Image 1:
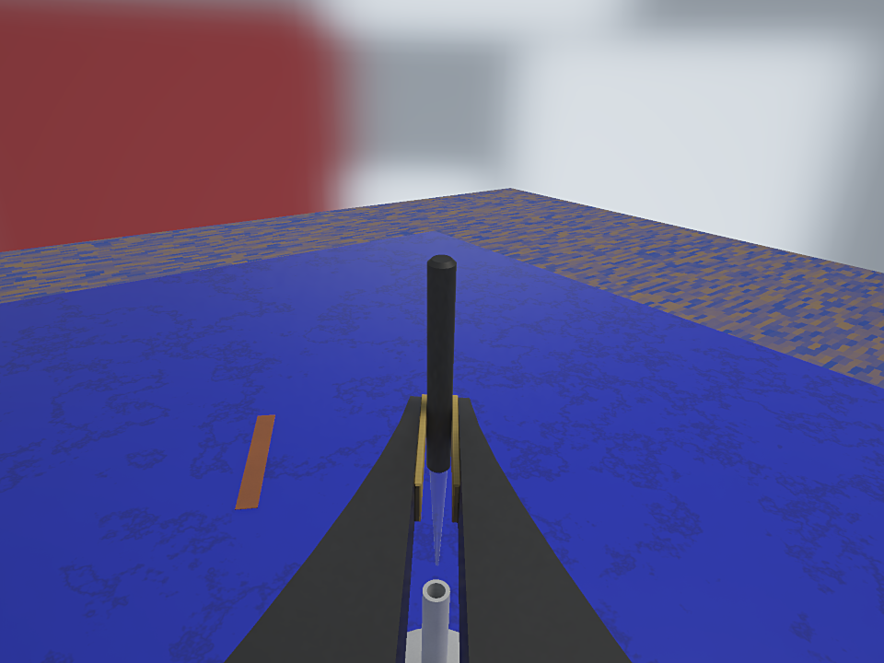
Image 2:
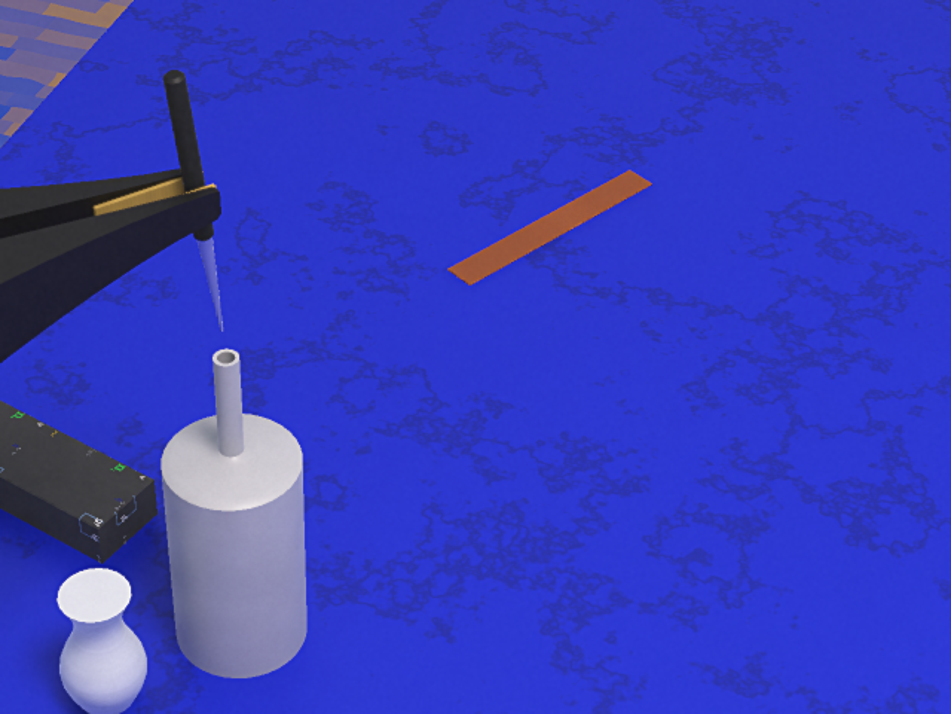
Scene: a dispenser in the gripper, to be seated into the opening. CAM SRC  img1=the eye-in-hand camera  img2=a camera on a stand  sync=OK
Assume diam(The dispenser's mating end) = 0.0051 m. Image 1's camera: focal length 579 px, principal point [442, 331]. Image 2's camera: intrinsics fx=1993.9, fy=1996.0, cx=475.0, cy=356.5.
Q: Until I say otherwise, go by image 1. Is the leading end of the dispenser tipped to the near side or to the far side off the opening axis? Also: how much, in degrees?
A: 6° to the far side

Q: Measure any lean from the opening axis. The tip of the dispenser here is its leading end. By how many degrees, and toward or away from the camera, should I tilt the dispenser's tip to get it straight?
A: 6 degrees, toward the camera.

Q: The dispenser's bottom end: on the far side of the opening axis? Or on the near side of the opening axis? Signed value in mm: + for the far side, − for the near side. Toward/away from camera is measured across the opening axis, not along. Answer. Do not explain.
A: -0.9

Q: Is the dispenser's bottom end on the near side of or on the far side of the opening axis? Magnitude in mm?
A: 0.9 mm to the near side
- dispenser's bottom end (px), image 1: [437, 564]
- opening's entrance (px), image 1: [436, 590]
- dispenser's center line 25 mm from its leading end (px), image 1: [437, 506]
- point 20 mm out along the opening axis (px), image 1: [437, 542]
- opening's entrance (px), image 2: [226, 357]
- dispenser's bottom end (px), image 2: [222, 330]
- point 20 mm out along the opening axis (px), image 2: [223, 311]
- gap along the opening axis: 12.0 mm
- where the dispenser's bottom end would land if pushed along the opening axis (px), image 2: [223, 358]
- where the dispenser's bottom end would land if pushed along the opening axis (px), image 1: [436, 592]
